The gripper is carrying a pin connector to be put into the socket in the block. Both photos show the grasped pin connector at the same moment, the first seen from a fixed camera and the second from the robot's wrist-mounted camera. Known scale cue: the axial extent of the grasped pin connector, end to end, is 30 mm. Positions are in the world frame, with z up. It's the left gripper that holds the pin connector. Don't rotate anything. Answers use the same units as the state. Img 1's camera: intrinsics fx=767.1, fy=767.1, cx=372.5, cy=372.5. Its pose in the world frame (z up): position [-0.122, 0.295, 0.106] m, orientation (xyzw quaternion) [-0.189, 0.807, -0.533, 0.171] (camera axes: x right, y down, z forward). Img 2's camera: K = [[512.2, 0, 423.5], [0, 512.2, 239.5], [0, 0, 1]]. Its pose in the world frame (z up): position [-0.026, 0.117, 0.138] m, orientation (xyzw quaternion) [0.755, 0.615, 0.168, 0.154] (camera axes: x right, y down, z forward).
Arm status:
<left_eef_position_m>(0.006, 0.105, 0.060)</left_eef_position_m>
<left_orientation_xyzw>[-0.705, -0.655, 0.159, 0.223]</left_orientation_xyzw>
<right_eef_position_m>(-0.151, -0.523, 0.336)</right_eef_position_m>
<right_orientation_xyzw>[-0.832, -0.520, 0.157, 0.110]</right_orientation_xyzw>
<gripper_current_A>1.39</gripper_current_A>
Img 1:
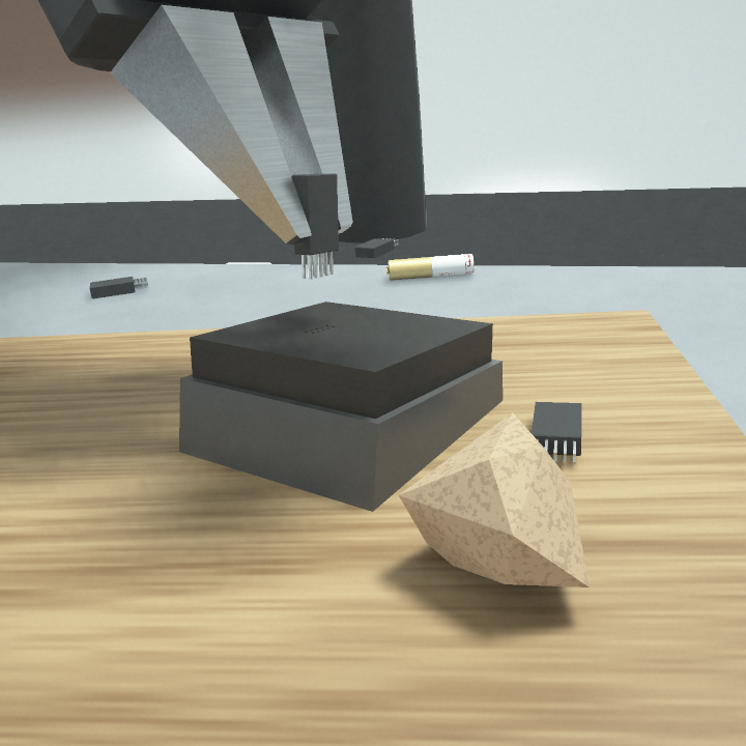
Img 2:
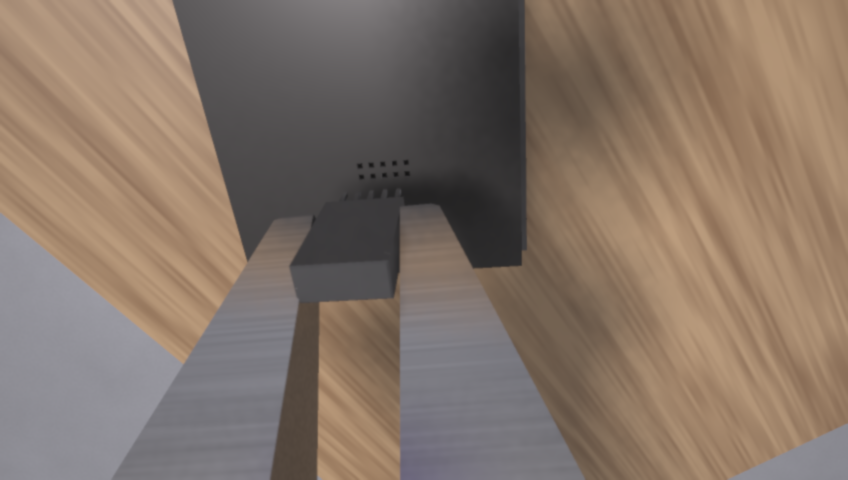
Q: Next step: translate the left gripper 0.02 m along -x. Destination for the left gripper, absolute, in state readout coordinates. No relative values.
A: (-0.014, 0.105, 0.060)
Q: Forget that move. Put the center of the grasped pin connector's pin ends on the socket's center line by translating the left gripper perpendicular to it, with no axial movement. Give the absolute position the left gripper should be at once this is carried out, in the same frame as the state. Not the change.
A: (0.006, 0.105, 0.060)
